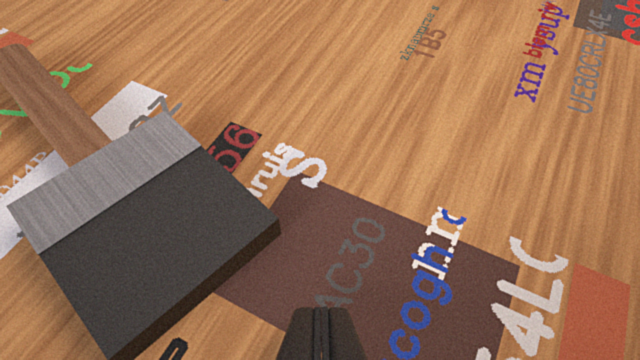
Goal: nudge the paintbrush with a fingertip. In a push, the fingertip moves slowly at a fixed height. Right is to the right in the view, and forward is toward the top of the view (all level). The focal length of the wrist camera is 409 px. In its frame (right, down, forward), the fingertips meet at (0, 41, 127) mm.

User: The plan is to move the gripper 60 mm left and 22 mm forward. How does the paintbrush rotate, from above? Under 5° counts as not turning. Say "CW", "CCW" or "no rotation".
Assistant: CW

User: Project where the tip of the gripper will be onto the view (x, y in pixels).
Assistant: (145, 246)

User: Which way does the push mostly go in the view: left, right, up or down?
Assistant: left

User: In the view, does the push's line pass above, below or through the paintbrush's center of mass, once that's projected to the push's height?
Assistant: Below it
